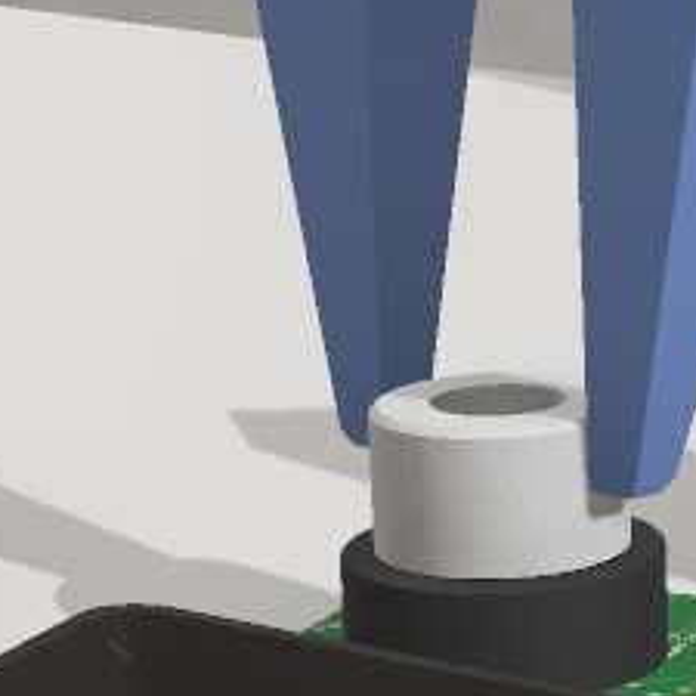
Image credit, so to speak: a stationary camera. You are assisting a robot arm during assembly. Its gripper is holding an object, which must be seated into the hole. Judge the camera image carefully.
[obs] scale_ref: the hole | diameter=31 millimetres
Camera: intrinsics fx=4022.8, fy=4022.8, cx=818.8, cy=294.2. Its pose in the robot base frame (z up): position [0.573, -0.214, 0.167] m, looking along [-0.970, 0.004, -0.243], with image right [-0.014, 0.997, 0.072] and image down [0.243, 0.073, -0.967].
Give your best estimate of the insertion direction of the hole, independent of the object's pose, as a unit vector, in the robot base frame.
[0.03, 0.09, -1.00]
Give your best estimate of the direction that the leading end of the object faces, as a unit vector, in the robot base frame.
[0.03, 0.09, -1.00]
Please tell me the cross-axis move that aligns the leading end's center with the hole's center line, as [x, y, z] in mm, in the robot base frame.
[0.0, 0.0, 0.0]
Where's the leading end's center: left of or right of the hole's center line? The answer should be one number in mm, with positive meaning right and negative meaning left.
0.0
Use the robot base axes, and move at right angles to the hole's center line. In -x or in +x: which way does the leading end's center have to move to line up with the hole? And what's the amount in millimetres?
0.0 mm
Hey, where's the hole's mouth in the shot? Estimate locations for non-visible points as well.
(503, 544)
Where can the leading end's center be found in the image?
(503, 543)
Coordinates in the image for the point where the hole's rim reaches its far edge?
(502, 511)
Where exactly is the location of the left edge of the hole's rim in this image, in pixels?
(373, 550)
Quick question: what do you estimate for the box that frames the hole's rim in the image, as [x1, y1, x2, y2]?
[373, 510, 632, 580]
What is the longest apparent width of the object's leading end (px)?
257 px
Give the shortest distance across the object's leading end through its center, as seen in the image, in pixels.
68 px
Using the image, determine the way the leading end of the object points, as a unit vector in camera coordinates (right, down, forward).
[0.02, 0.98, 0.21]
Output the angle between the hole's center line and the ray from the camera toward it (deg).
74°
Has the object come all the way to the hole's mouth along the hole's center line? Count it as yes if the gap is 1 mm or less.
yes
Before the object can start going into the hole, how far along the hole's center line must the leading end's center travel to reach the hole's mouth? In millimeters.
0.2 mm
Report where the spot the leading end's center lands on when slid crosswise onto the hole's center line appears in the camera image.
(503, 543)
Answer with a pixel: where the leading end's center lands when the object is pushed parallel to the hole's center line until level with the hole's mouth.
(503, 544)
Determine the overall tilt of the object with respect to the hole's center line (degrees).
0°
